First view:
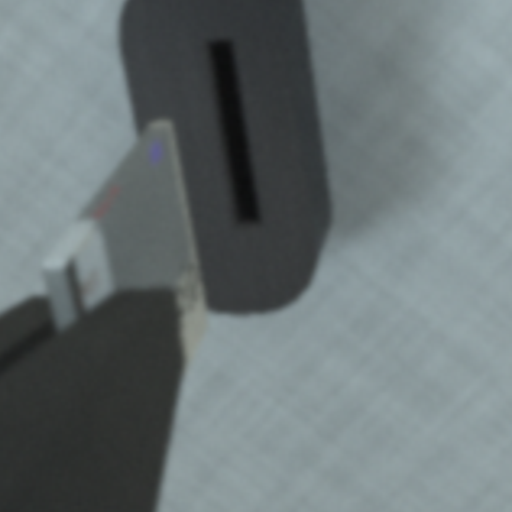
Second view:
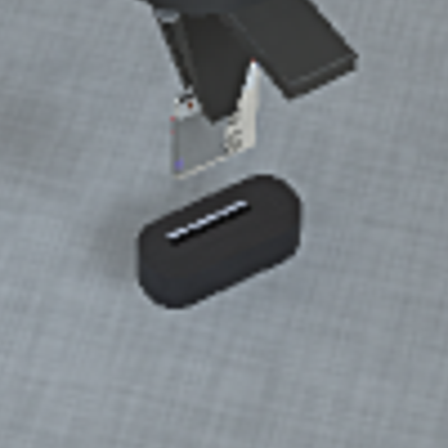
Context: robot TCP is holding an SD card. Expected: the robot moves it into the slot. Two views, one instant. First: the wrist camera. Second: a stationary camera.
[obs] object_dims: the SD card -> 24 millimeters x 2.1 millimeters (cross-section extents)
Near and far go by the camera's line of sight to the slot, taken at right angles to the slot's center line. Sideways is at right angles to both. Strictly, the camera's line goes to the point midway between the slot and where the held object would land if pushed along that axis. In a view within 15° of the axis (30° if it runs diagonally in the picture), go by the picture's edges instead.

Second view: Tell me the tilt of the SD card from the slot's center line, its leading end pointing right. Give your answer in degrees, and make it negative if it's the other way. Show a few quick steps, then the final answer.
Leading end at [213, 160]
10 mm back along its center line: [214, 135]
If it were straight, that would be at [214, 135]
The difference has a component of 0.0 px right
At about 3.86 px/mm, that's 0.0 / 3.86 = 0.0 mm
Its tail end leans asin(0.0 / 10) = 0° that way
Final answer: 0
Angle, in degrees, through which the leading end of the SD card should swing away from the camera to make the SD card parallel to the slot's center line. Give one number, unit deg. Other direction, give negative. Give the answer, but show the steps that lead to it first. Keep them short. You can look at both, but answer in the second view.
Leading end at [213, 160]
10 mm back along its center line: [214, 135]
If it were straight, that would be at [214, 135]
The difference has a component of 0.2 px away from the camera
At about 2.97 px/mm, that's 0.2 / 2.97 = 0.1 mm
Its tail end leans asin(0.1 / 10) = 1° that way, so its leading end points towards the camera
Final answer: +1
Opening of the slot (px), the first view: [234, 136]
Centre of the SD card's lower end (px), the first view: [181, 226]
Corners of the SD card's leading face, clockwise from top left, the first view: [151, 122], [171, 120], [209, 323], [190, 324]
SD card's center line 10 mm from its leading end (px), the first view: [155, 269]
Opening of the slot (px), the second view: [210, 222]
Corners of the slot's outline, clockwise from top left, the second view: [169, 237], [246, 201], [252, 208], [174, 244]
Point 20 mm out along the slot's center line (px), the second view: [212, 176]
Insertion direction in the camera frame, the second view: [-0.05, 0.56, 0.82]
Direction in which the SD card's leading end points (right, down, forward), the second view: [-0.05, 0.57, 0.82]
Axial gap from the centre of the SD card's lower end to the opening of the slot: 26.6 mm
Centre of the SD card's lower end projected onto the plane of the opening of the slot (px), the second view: [210, 222]
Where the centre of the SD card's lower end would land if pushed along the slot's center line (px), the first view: [234, 136]
